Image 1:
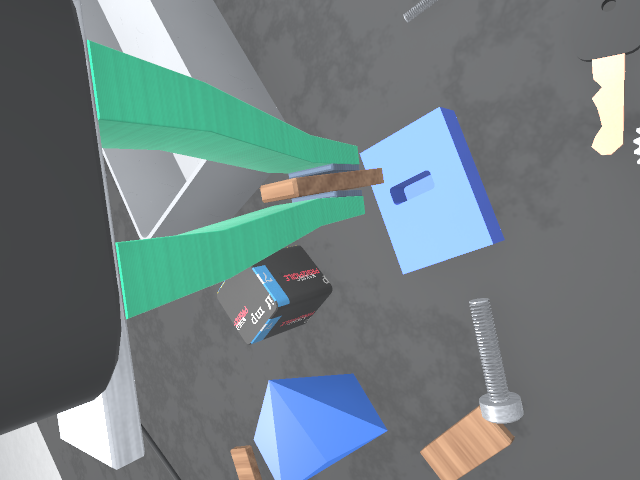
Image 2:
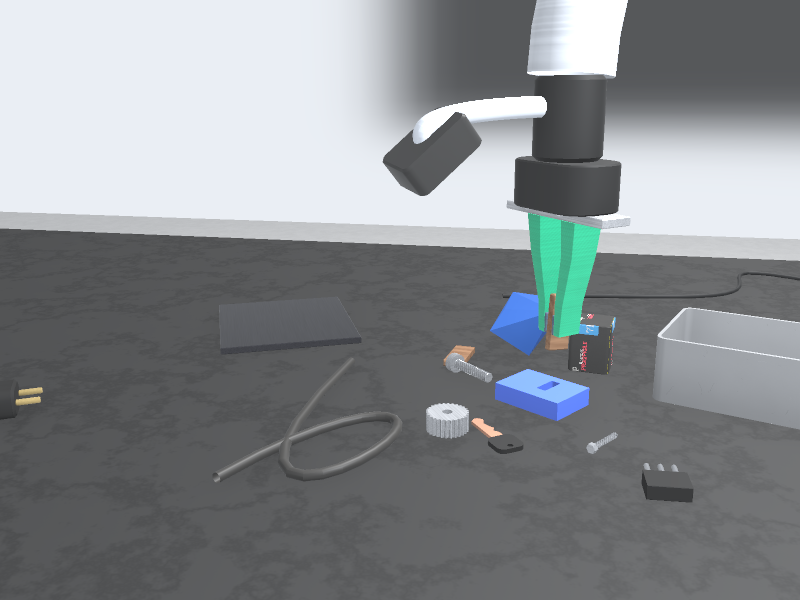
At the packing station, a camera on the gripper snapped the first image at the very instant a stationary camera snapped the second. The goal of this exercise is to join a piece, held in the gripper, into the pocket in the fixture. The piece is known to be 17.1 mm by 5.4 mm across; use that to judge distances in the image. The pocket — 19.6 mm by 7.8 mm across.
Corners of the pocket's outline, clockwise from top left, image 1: (388, 188), (428, 168), (435, 187), (395, 206)
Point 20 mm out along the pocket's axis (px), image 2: (549, 360)
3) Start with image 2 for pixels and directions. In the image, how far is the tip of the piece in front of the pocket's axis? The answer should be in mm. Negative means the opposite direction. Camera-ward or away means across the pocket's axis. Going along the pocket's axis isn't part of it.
1.9
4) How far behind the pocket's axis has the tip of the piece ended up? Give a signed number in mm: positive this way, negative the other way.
-1.9
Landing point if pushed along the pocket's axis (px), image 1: (405, 178)
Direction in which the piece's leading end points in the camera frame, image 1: [0.71, -0.18, 0.68]
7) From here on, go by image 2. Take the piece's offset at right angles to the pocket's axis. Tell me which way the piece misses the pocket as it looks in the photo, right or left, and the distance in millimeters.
Right, 4.3 millimeters
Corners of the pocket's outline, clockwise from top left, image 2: (536, 387), (551, 380), (560, 383), (545, 390)
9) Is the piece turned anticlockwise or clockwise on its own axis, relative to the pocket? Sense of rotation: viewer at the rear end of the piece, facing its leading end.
Clockwise
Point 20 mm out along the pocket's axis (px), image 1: (385, 189)
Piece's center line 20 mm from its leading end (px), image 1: (326, 184)
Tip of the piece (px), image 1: (365, 178)
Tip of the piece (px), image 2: (556, 349)
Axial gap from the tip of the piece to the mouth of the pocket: 29.0 mm
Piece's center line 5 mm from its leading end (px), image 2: (556, 342)
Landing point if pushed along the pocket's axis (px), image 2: (554, 387)
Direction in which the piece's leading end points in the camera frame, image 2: [-0.06, 0.99, 0.15]
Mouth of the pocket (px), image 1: (411, 188)
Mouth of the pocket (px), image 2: (548, 385)
